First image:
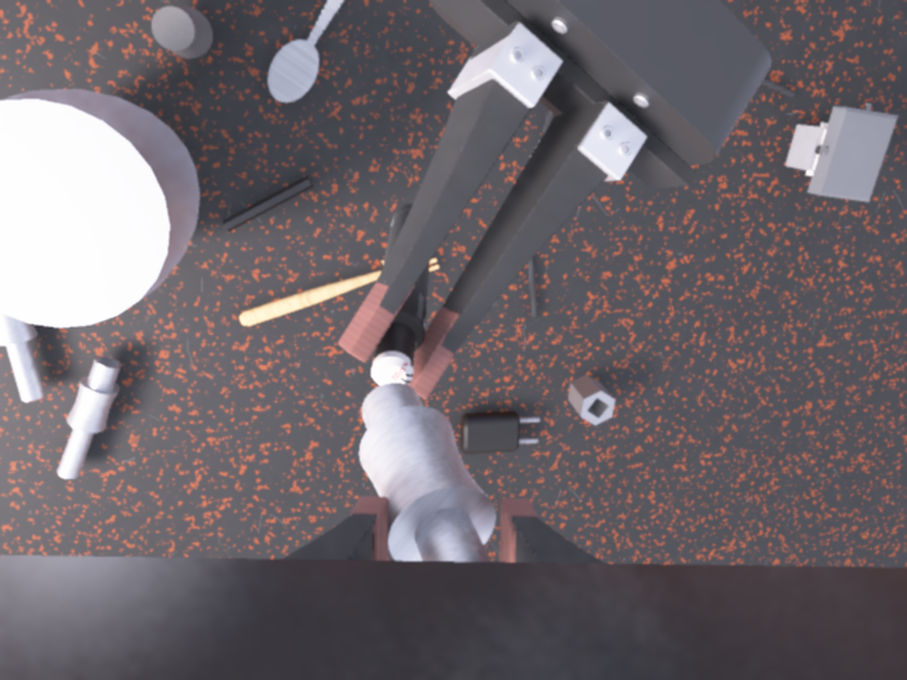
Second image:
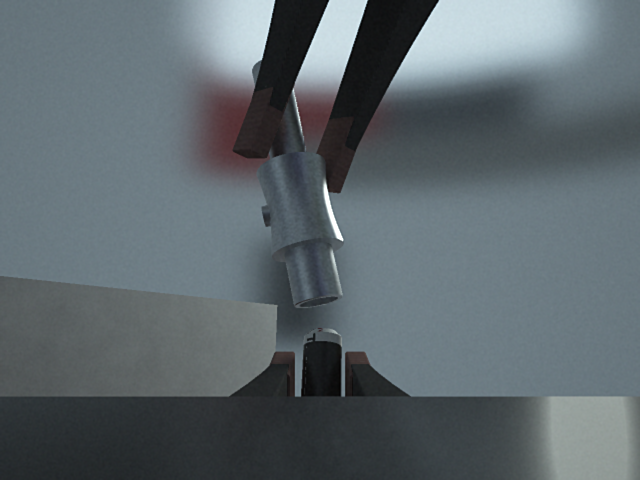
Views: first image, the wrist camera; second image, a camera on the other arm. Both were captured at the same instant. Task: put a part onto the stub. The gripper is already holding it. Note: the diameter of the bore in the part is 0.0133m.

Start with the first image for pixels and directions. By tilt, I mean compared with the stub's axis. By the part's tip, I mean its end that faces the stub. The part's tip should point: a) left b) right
b
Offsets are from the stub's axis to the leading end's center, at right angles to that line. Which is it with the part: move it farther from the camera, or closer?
Move it closer to the camera, 2 mm.
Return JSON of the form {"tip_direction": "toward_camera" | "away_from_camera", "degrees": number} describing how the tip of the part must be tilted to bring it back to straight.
{"tip_direction": "toward_camera", "degrees": 4}
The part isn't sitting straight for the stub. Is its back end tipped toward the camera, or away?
Toward
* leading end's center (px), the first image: (390,406)
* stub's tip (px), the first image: (391,377)
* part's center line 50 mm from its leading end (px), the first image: (442,529)
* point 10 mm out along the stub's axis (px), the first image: (389,397)
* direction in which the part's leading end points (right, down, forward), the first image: [-0.31, -0.49, 0.82]
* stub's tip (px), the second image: (323,332)
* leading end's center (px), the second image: (318,302)
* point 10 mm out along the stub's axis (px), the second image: (324,303)
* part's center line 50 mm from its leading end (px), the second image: (291,169)
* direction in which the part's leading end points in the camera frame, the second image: [0.20, 0.94, -0.29]
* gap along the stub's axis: 11 mm
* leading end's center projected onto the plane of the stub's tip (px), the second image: (317,333)
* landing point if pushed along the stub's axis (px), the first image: (393,384)
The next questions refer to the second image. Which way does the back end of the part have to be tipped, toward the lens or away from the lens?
Away from the lens
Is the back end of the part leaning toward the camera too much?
Yes
